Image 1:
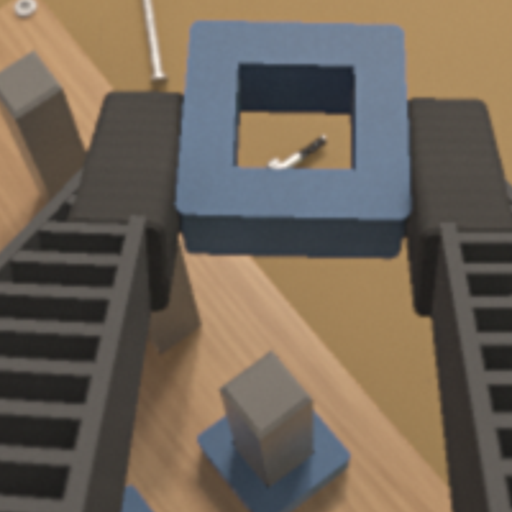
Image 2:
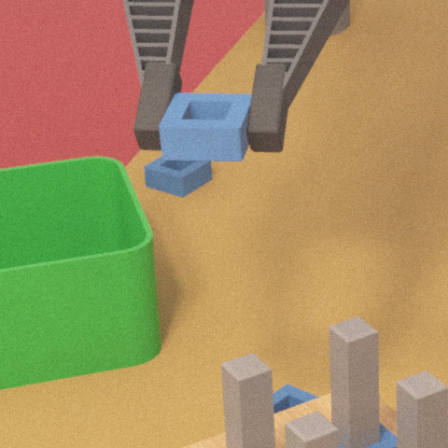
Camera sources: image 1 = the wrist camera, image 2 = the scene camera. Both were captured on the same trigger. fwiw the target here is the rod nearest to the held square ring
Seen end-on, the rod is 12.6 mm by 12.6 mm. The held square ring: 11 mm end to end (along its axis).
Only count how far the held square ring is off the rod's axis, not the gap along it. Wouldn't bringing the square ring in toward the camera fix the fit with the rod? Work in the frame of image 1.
Yes
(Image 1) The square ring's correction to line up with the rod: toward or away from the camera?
Toward
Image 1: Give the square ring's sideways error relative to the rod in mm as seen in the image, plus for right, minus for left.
+7 mm
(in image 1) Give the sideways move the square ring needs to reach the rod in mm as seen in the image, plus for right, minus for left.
-7 mm
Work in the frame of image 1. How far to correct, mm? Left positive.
7 mm
